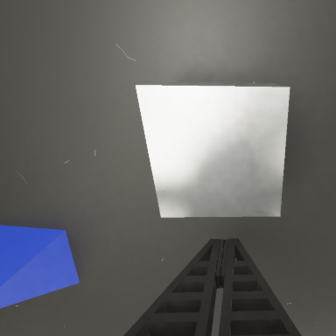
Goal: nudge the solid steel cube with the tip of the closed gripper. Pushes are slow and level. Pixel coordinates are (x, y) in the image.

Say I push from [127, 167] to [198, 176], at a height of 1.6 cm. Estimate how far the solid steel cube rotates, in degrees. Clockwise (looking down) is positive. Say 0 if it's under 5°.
-35
